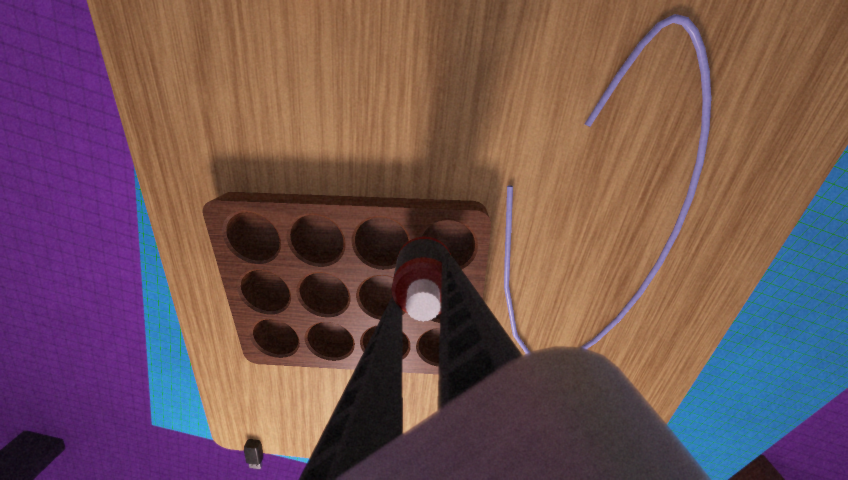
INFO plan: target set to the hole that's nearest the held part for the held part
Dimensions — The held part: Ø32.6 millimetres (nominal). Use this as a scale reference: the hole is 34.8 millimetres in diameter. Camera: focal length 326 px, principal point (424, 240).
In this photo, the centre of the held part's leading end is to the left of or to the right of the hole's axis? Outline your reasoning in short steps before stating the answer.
Leading end at (424, 260), hole at (447, 246)
Gap along the axis ≈ 12.1 mm
Pushed straight in, it lands at (425, 250)
Its miss has a component of 21.9 px to the left
Scale that way ≈ 1.58 px/mm
Offset = 21.9 / 1.58 = 13.9 mm
Answer: Left
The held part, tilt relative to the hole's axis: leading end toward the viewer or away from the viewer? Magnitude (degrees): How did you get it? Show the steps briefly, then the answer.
If it were straight, the held part would be seen about 29° from end-on
It's seen about 27° from end-on
Its back end leans 29 - 27 = 2° toward the viewer, so its leading end points away from the viewer
Answer: 2° away
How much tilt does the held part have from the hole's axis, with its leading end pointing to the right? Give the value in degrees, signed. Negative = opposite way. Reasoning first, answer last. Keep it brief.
Leading end at (424, 260)
30 mm back along its center line: (423, 286)
If it were straight, that would be at (421, 288)
The difference has a component of 2.0 px to the right
At about 1.92 px/mm, that's 2.0 / 1.92 = 1.0 mm
Its back end leans asin(1.0 / 30) = 2° that way, so its leading end points to the left
Answer: -2
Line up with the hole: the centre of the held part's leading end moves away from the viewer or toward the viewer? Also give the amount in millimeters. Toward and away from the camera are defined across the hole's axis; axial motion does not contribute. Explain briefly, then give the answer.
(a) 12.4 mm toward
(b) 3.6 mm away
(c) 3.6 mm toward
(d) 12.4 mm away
Leading end at (424, 260), hole at (447, 246)
Gap along the axis ≈ 12.1 mm
Pushed straight in, it lands at (425, 250)
Its miss has a component of 5.0 px away from the viewer
Scale that way ≈ 1.4 px/mm
Offset = 5.0 / 1.4 = 3.6 mm
Answer: c
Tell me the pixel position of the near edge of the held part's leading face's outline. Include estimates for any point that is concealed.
(425, 238)
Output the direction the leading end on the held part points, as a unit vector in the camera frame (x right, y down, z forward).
[0.02, -0.40, 0.92]
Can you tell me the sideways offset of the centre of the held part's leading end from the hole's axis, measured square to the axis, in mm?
14.3
